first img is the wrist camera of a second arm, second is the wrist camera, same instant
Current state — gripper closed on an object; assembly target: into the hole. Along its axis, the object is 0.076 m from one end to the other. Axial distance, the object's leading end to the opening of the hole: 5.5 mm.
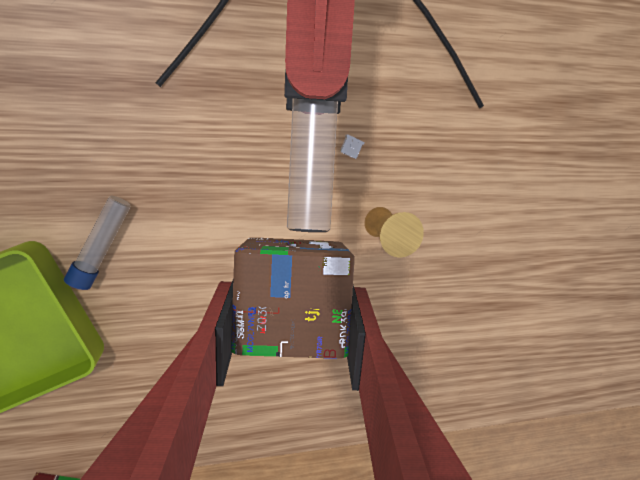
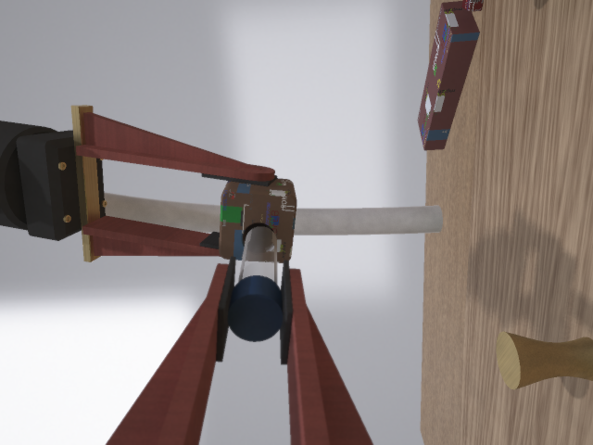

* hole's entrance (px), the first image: (311, 244)
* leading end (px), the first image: (308, 230)
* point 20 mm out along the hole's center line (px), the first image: (314, 193)
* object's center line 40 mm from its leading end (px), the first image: (314, 126)
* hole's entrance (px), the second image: (259, 238)
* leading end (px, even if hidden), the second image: (261, 240)
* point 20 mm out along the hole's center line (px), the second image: (257, 253)
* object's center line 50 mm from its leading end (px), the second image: (257, 284)
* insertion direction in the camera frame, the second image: [-0.05, -0.34, 0.94]
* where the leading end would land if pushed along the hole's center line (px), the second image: (261, 236)
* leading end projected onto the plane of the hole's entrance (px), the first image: (307, 244)

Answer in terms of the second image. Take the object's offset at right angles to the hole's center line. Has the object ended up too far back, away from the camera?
No

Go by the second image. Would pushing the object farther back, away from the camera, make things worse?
No

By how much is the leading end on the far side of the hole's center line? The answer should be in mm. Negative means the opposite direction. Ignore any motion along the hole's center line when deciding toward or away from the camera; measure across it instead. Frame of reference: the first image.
1
